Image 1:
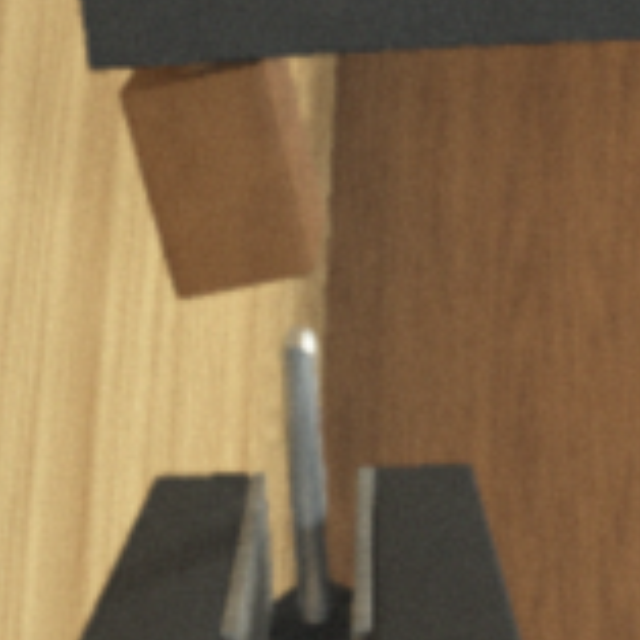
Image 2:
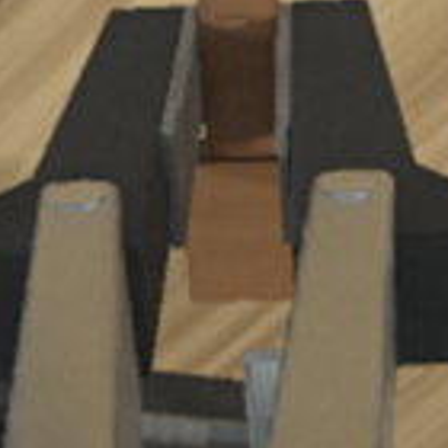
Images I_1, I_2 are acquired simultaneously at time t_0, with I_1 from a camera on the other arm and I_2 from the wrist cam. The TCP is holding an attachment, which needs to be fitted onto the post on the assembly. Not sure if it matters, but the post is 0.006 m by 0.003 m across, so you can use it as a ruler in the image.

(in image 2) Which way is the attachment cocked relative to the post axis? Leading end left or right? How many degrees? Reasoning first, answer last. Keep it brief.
Leading end at (250, 284)
30 mm back along its center line: (239, 54)
If it were straight, that would be at (234, 68)
The difference has a component of 6.2 px right
At about 8.34 px/mm, that's 6.2 / 8.34 = 0.7 mm
Its rear end leans asin(0.7 / 30) = 1° that way, so its leading end points left
So: left, 1°
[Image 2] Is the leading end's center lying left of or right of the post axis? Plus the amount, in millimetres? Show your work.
Leading end at (250, 284), post at (264, 350)
Gap along the axis ≈ 8.2 mm
Pushed straight on, it lands at (254, 337)
Its miss has a component of 8.8 px left
Scale that way ≈ 7.74 px/mm
Offset = 8.8 / 7.74 = 1.1 mm
So: left, 1.1 mm
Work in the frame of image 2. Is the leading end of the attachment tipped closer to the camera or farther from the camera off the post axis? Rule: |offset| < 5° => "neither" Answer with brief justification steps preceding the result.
Leading end at (250, 284)
30 mm back along its center line: (239, 54)
If it were straight, that would be at (234, 68)
The difference has a component of 17.0 px farther from the camera
At about 3.27 px/mm, that's 17.0 / 3.27 = 5.2 mm
Its rear end leans asin(5.2 / 30) = 10° that way, so its leading end points closer to the camera
So: closer
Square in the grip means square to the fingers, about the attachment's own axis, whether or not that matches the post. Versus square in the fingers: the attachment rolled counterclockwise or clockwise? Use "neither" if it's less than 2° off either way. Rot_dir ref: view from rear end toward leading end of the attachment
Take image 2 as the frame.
neither
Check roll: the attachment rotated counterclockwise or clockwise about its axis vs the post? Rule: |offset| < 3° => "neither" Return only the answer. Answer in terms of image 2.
neither
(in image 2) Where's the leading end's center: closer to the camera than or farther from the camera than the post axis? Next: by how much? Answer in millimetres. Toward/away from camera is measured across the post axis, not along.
farther, 3.1 mm
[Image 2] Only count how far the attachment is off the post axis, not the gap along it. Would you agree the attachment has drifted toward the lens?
No
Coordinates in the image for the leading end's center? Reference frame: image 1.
(253, 256)
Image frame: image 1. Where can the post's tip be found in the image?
(295, 336)
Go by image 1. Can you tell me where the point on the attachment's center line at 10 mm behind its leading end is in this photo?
(224, 146)
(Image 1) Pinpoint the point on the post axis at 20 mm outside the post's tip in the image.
(281, 117)
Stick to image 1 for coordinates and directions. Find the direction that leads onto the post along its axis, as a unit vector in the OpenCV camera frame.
[0.02, 0.88, 0.48]
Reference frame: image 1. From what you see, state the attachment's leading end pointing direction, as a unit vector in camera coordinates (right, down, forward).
[0.19, 0.87, 0.46]
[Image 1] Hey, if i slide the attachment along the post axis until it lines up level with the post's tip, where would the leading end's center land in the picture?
(260, 344)
